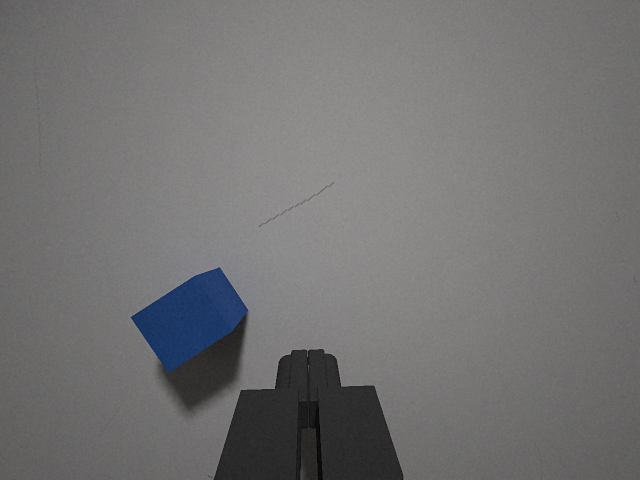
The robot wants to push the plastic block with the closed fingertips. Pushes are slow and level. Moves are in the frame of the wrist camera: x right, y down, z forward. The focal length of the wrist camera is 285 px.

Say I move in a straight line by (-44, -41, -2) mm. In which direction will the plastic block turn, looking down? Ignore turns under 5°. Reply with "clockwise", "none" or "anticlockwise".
anticlockwise

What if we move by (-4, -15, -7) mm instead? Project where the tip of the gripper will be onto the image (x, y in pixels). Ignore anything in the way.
(298, 334)

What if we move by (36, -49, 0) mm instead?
(382, 259)
